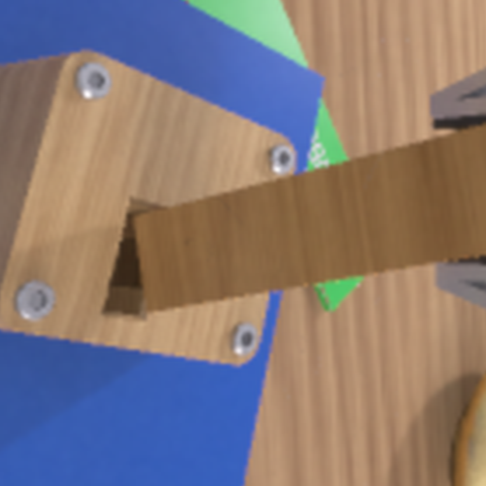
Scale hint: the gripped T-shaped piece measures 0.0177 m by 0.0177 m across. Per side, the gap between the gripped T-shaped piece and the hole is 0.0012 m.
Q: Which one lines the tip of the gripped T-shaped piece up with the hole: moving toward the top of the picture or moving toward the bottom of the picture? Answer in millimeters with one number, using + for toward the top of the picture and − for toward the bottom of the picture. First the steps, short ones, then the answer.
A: Tip at (177, 261), hole at (165, 266)
Gap along the axis ≈ 3.4 mm
Pushed straight in, it lands at (166, 260)
Its miss has a component of 6.2 px toward the top of the picture
Scale that way ≈ 5.26 px/mm
Offset = 6.2 / 5.26 = 1.2 mm
Answer: -1.2
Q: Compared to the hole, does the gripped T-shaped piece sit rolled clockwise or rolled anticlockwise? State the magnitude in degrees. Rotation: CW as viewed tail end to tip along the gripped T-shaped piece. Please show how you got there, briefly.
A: Across its tip, its midline runs from (171, 214) to (183, 307)
Matched to the hole, that would run from (182, 216) to (172, 307)
So it's rolled about 17° anticlockwise
Answer: Anticlockwise, 17°
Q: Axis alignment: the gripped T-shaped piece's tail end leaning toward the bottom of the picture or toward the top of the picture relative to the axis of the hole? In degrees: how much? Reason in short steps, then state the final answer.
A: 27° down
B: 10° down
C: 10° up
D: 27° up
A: Tip at (177, 261)
50 mm back along its center line: (386, 216)
If it were straight, that would be at (380, 272)
The difference has a component of 56.7 px toward the top of the picture
At about 6.29 px/mm, that's 56.7 / 6.29 = 9.0 mm
Its tail end leans asin(9.0 / 50) = 10° that way, so its tip points toward the bottom of the picture
Answer: C
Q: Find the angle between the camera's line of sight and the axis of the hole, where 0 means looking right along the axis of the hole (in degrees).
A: 37°
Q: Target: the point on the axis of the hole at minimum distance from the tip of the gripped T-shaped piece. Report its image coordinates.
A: (176, 267)
